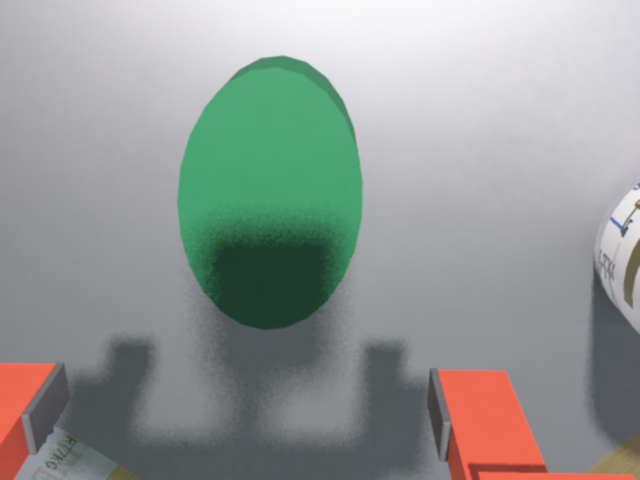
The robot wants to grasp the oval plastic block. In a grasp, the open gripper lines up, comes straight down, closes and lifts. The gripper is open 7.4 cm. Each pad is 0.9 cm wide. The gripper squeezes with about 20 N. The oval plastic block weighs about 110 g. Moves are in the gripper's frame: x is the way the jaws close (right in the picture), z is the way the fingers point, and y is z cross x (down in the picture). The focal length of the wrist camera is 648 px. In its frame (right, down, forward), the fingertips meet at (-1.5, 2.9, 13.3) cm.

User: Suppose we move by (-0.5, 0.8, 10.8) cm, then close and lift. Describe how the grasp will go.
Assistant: It's held firmly, and lifts cleanly.

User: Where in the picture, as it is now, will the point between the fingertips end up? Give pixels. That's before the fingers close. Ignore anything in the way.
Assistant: (269, 225)

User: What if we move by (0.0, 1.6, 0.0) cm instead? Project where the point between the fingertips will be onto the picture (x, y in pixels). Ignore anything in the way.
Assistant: (250, 445)

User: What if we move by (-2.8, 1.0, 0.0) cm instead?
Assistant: (114, 418)

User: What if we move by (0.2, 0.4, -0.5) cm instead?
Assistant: (253, 414)

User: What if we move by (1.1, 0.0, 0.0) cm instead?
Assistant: (300, 383)
